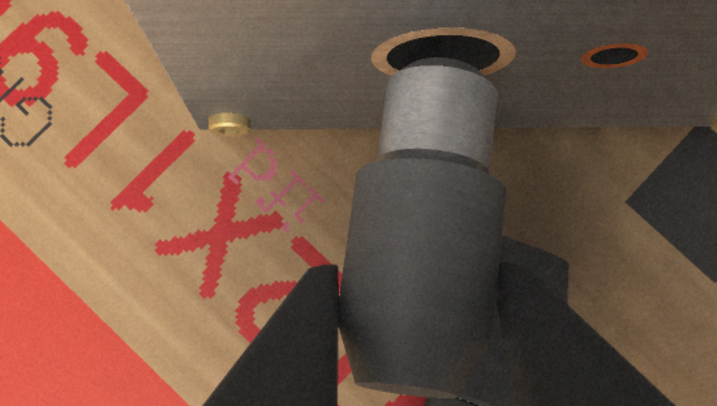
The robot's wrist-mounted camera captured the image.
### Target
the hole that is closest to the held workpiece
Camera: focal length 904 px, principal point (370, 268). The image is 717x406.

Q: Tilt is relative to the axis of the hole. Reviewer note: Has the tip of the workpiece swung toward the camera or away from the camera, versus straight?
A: The tip has swung 5.3° away from the camera.
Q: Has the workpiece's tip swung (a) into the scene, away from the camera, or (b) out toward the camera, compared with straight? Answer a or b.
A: a
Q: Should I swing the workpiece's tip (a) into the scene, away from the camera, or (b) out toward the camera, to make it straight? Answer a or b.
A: b
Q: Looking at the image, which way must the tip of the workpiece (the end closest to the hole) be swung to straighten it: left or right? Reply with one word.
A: left
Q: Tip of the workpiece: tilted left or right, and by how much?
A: Right by 7.7°
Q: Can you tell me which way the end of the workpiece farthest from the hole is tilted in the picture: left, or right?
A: Left
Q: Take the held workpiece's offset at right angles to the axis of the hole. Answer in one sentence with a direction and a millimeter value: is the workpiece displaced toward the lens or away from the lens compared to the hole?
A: It is displaced 1.8 mm toward the lens.
